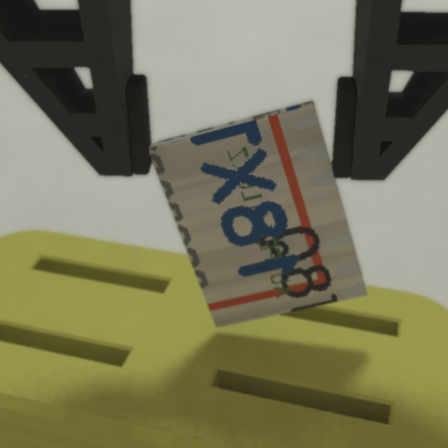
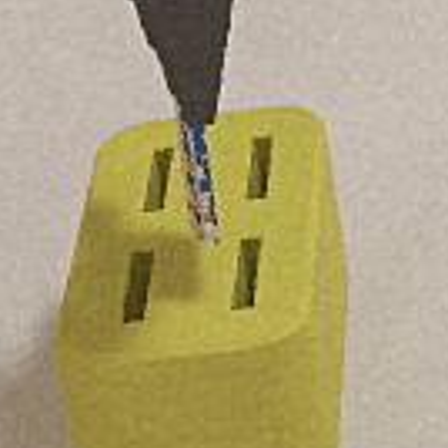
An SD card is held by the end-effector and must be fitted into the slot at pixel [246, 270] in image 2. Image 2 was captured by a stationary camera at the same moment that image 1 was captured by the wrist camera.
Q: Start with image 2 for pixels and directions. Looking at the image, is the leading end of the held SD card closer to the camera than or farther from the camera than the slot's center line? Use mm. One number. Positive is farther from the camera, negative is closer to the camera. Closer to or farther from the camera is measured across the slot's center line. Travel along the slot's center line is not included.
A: 5
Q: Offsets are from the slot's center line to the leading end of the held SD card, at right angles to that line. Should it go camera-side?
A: Yes.
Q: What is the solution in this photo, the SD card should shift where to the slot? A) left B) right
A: B
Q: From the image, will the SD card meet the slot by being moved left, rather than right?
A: No
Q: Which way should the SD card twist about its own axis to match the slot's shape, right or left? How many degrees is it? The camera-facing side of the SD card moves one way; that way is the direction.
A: left, 13 degrees
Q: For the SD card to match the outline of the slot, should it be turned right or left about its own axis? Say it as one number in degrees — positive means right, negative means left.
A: -13
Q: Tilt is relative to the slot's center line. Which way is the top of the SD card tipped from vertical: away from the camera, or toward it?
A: away
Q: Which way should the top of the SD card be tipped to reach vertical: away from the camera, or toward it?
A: toward
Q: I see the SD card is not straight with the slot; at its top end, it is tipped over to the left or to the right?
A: It is tipped to the right.
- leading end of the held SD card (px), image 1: [290, 308]
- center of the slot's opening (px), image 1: [319, 313]
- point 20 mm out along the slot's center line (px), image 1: [326, 210]
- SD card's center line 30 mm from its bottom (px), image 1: [233, 137]
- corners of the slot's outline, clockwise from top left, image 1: [247, 293], [399, 320], [397, 335], [242, 306]
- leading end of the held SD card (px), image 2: [204, 235]
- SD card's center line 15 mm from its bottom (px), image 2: [192, 141]
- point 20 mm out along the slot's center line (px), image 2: [227, 156]
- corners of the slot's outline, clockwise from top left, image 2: [239, 236], [260, 234], [252, 306], [230, 309]
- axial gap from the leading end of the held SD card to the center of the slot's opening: 5 mm
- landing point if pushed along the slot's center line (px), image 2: [209, 264]
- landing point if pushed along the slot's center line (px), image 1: [289, 334]
